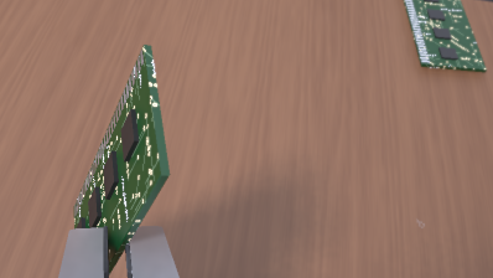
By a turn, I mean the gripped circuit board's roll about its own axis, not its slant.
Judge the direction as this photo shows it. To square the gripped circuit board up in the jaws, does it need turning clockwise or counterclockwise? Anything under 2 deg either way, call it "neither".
Counterclockwise
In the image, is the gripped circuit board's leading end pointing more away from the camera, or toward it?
Away
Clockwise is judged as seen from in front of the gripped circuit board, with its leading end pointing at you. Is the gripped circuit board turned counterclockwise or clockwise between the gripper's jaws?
Counterclockwise
